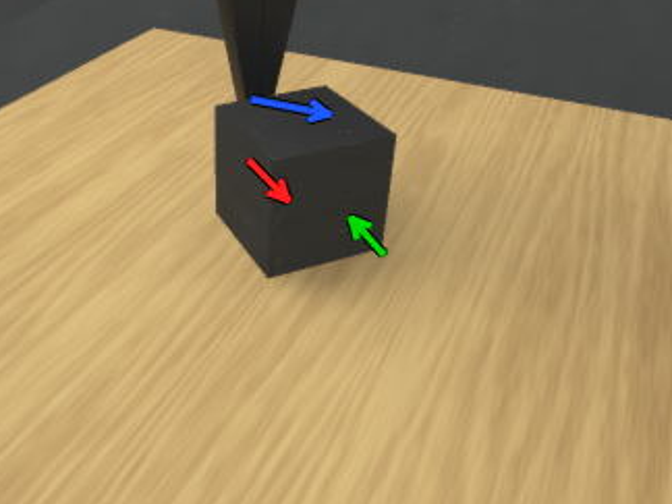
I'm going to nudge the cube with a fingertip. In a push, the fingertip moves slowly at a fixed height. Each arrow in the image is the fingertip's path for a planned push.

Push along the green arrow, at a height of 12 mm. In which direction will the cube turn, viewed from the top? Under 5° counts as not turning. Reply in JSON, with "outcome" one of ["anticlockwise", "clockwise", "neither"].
{"outcome": "anticlockwise"}
